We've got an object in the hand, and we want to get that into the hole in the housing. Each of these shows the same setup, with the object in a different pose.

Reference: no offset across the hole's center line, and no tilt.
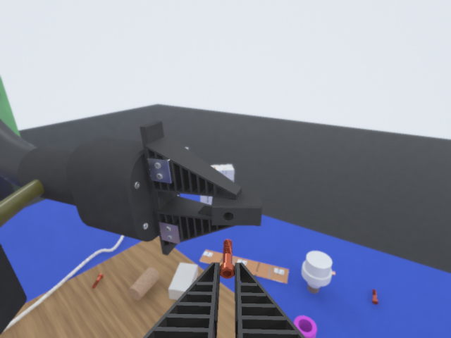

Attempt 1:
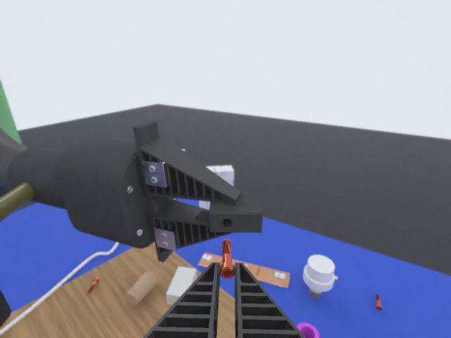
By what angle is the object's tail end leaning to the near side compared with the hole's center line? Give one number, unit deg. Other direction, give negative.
0
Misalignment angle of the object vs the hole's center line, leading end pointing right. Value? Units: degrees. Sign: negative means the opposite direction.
-2
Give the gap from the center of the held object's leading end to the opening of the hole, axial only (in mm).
14.5 mm

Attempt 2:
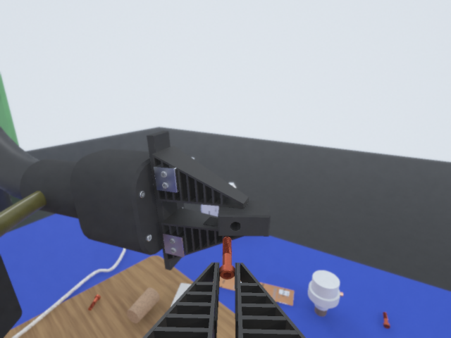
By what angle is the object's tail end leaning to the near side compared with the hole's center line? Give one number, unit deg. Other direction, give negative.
-13
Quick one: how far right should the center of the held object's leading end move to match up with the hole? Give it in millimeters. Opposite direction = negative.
+5.1
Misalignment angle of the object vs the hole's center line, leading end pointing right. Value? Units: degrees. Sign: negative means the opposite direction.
-1
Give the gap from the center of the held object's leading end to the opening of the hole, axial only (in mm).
19.1 mm

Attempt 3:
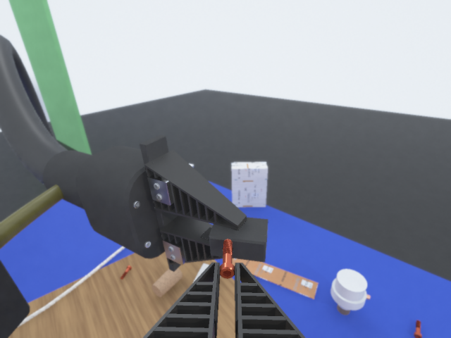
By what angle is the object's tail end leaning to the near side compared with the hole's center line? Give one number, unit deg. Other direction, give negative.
+5
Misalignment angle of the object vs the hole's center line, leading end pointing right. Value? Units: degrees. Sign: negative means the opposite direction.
-9
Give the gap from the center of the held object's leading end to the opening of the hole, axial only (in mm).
1.3 mm

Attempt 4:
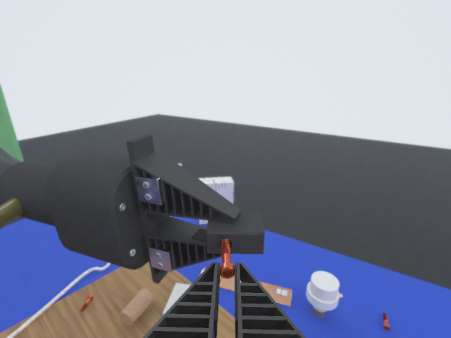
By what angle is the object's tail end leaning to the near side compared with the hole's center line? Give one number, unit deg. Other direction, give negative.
-2
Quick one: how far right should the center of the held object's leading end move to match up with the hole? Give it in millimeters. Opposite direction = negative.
+0.4
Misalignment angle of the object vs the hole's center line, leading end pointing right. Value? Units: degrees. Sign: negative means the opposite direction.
-4
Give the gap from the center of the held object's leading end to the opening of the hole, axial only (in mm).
0.3 mm
